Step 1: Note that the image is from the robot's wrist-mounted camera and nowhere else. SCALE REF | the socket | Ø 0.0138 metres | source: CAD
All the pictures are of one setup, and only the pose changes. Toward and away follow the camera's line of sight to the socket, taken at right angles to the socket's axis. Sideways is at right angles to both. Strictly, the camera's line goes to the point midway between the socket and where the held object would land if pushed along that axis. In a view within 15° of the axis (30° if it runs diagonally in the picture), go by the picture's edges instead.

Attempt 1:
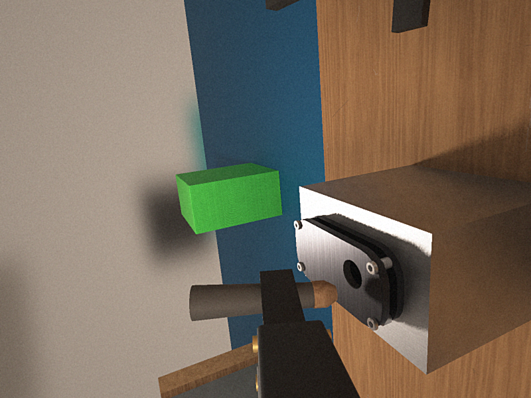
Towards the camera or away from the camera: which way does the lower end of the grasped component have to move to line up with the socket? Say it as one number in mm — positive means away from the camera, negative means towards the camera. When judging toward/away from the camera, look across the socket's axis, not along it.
-4.9
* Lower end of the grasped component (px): (335, 292)
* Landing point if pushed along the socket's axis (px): (351, 287)
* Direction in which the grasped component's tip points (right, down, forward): [1.00, -0.06, 0.04]

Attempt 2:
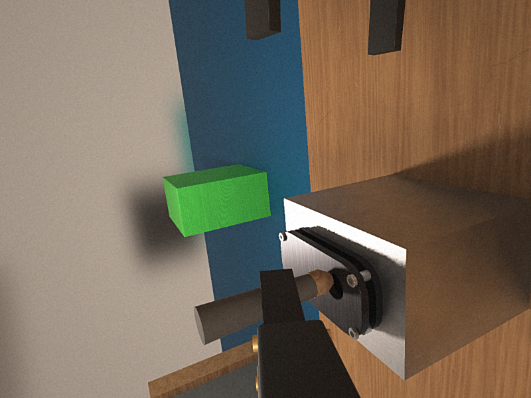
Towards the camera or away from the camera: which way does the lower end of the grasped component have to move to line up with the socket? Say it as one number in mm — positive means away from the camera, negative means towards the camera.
-1.3
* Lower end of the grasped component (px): (329, 278)
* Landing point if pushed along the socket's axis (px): (329, 278)
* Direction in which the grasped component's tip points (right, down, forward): [0.89, -0.19, 0.40]

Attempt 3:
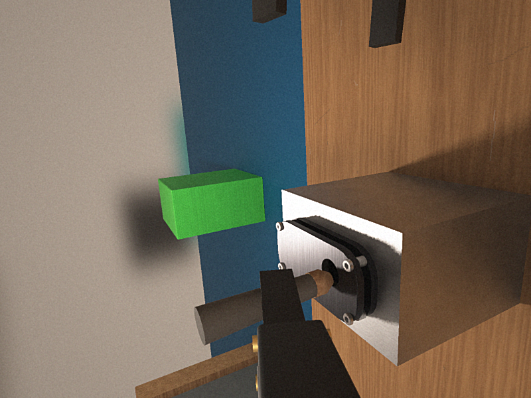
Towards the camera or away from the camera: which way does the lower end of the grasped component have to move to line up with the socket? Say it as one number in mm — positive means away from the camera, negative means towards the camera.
-2.1
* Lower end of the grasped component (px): (329, 278)
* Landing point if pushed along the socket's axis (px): (329, 278)
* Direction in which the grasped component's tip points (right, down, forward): [0.89, -0.19, 0.41]

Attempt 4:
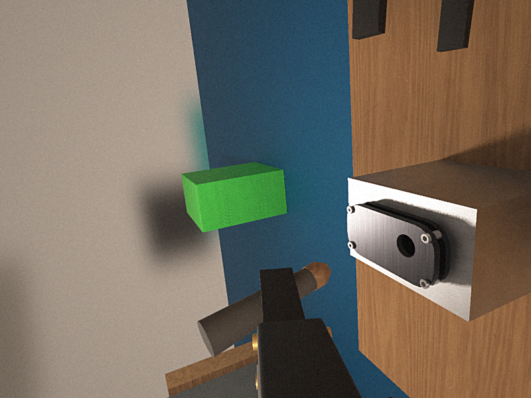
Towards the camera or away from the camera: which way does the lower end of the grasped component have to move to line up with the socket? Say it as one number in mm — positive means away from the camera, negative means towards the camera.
7.1
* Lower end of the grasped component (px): (326, 269)
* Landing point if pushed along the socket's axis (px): (412, 241)
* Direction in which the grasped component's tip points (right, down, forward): [0.83, -0.33, 0.45]

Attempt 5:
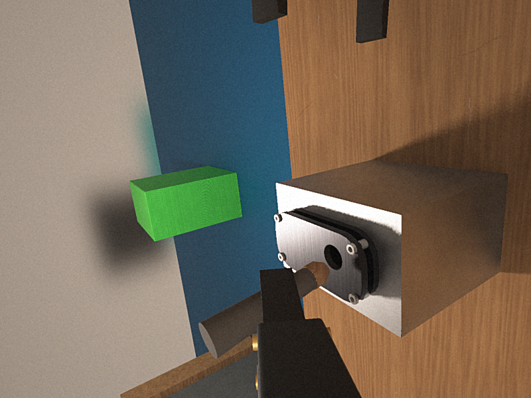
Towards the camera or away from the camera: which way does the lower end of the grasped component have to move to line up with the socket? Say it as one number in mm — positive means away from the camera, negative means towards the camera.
2.1
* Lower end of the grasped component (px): (324, 268)
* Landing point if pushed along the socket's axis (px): (337, 262)
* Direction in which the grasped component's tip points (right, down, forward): [0.81, -0.33, 0.49]

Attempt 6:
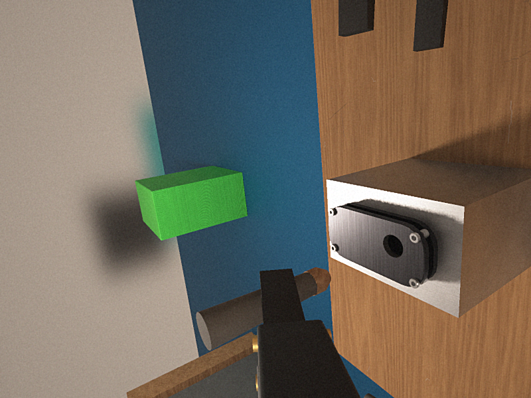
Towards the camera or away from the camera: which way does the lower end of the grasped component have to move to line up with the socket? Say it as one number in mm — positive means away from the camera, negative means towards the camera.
0.0
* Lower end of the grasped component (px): (326, 275)
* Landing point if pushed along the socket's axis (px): (392, 246)
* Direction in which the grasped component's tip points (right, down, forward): [0.85, -0.22, 0.49]

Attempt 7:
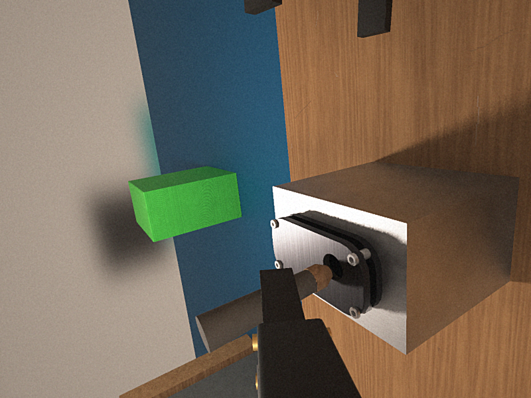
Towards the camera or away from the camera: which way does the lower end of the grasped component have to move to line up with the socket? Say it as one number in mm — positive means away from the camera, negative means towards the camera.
-3.9
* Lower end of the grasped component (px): (328, 271)
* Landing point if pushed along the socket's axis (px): (329, 271)
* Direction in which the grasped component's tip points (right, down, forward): [0.86, -0.30, 0.41]

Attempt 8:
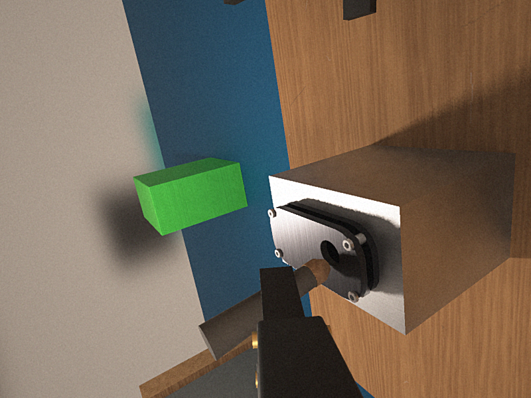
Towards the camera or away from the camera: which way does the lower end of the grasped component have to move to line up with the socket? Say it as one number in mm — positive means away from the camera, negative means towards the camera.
-4.0
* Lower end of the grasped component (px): (325, 265)
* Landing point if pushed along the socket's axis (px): (329, 263)
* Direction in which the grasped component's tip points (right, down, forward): [0.82, -0.40, 0.42]
